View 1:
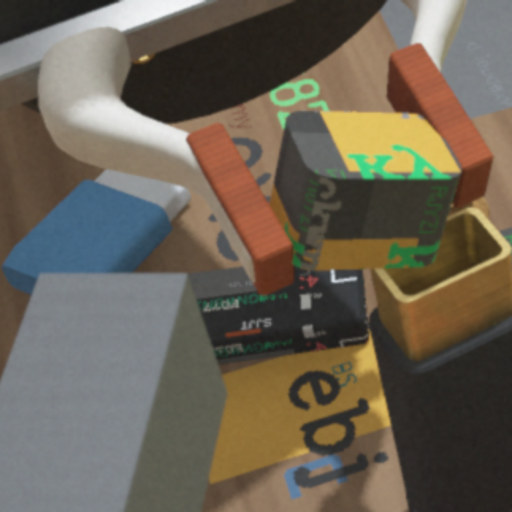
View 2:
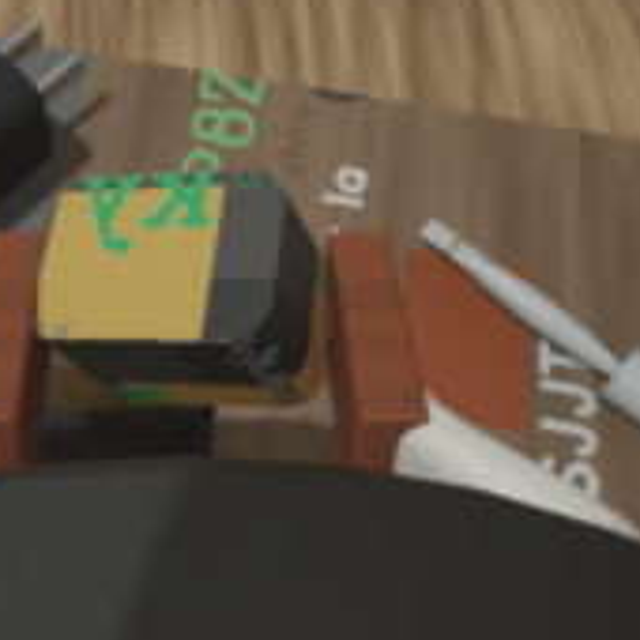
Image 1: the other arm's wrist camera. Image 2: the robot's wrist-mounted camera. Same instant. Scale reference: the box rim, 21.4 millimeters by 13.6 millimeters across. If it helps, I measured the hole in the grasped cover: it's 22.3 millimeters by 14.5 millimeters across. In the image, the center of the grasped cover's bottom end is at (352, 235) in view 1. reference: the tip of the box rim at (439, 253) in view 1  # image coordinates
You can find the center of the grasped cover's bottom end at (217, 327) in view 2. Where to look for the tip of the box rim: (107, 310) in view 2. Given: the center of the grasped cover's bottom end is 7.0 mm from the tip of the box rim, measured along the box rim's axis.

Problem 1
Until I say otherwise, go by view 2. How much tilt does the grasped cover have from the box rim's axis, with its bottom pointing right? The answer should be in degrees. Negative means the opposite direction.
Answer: 21
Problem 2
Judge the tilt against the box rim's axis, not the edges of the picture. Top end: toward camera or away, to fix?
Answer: toward
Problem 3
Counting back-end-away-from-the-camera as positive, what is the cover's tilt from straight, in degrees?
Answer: 3 degrees
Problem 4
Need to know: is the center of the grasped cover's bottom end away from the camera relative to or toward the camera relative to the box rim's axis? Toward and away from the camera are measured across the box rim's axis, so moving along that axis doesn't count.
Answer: toward
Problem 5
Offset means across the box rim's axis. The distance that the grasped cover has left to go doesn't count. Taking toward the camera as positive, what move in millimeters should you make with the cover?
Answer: -5.8 mm
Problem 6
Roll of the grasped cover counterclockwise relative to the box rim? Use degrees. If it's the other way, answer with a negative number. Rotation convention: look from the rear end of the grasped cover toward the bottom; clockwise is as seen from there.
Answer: -10
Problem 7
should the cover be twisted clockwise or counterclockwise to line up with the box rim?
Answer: counterclockwise
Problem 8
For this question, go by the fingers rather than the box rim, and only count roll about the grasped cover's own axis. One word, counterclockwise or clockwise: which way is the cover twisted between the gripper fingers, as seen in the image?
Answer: clockwise
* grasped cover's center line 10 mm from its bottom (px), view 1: (364, 185)
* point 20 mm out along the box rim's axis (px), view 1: (426, 163)
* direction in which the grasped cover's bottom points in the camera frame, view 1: [-0.31, 0.73, 0.62]
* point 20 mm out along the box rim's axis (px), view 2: (94, 229)
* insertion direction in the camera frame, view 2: [0.00, 0.56, 0.83]
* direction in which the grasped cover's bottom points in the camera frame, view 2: [0.36, 0.55, 0.75]
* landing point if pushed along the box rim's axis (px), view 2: (215, 351)
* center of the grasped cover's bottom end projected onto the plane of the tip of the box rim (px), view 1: (358, 265)
